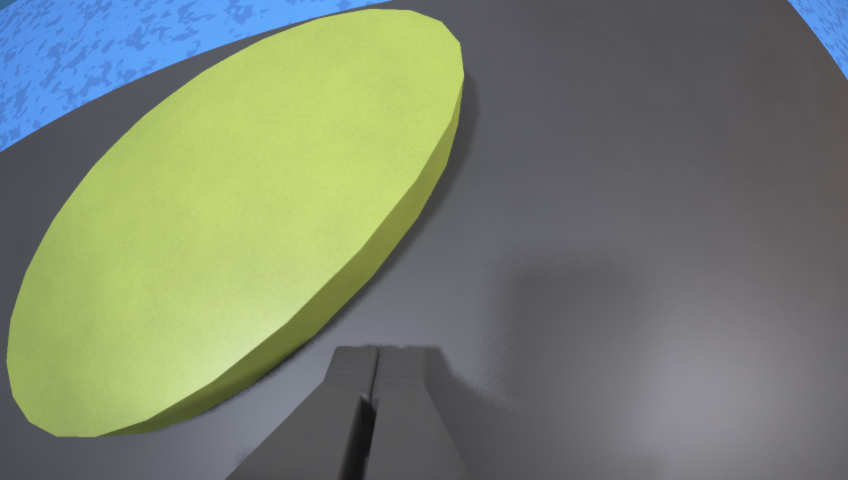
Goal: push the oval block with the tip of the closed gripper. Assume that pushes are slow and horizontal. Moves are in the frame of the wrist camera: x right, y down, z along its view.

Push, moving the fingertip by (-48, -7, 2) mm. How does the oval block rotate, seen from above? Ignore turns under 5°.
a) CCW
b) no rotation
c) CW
c

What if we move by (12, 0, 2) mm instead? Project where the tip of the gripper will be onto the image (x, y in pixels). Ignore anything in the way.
(430, 375)

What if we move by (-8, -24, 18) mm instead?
(357, 274)
